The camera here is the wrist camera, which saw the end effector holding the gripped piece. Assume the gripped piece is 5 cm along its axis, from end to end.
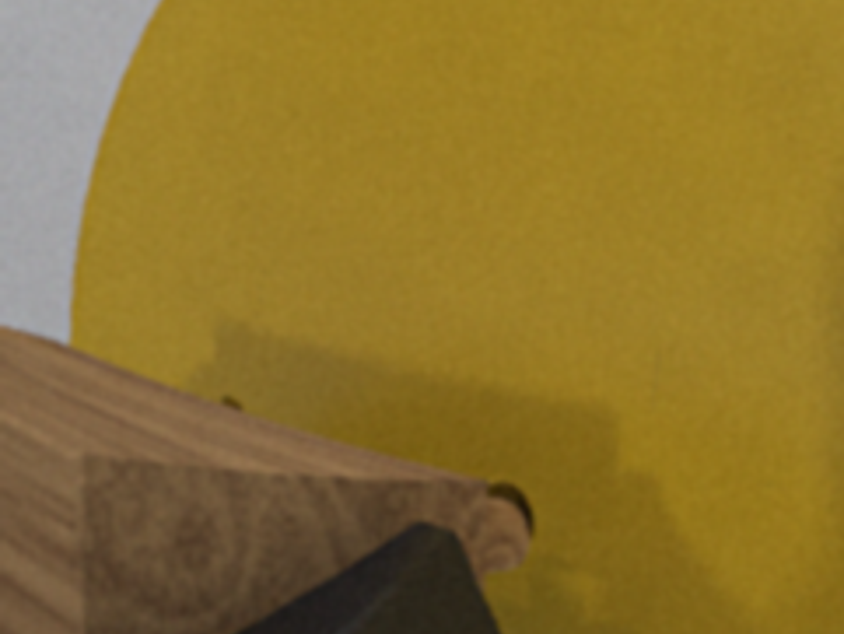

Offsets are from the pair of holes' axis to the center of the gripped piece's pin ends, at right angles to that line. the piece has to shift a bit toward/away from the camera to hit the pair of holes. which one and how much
away, 6 mm
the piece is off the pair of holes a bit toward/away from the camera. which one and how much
toward, 6 mm
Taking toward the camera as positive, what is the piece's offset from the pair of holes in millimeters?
6 mm
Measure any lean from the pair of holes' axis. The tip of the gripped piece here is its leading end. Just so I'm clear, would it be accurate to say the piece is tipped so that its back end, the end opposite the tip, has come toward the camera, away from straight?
Yes
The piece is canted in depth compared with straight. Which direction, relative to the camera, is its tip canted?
Away from the camera
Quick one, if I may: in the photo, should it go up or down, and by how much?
Up, 1 mm
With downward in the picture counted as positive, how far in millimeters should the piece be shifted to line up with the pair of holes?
-1 mm
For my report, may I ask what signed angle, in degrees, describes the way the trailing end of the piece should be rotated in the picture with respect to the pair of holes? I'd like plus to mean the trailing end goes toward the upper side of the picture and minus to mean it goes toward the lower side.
-4°
